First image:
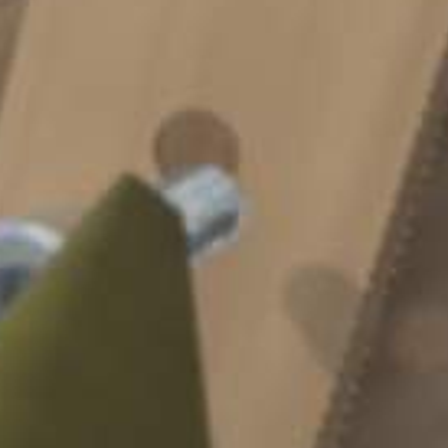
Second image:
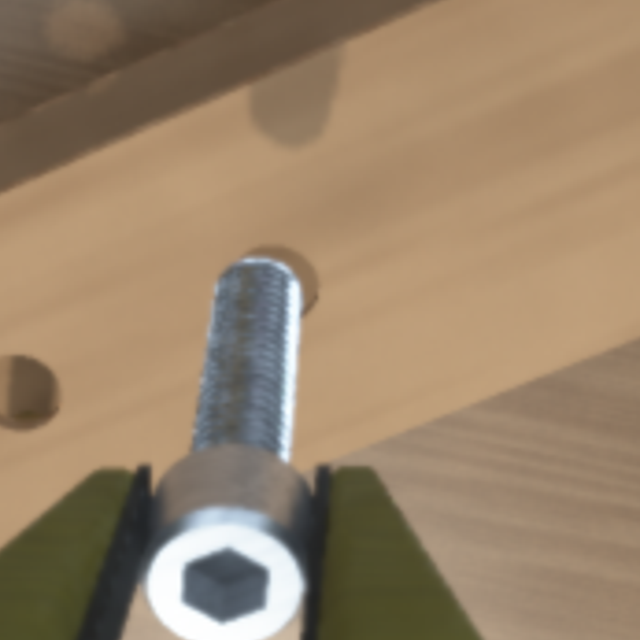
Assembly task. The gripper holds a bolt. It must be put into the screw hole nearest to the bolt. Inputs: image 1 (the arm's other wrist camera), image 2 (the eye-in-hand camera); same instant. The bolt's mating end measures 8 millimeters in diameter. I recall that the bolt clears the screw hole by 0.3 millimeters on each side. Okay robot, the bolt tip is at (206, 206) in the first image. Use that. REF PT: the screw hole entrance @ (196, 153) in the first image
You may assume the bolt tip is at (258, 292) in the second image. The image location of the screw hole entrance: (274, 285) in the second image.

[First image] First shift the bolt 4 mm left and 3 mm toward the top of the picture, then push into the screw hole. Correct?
No. Swing the bolt's tail end 5 degrees right, pivoting on its leading end. Then make that move, and push it straight in.

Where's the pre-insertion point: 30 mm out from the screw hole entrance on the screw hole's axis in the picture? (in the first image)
(83, 218)

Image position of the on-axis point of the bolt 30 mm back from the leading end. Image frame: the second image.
(231, 527)

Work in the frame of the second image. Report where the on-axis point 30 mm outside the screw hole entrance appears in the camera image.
(228, 484)

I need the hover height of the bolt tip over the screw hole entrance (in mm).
9 mm

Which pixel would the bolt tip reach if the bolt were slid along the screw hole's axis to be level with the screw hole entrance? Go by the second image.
(270, 240)

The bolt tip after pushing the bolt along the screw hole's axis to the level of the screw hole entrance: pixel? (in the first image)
(234, 186)

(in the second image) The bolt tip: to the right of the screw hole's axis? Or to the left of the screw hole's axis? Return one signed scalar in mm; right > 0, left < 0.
-1

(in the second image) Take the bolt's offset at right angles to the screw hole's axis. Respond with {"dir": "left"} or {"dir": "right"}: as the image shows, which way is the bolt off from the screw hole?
{"dir": "left"}
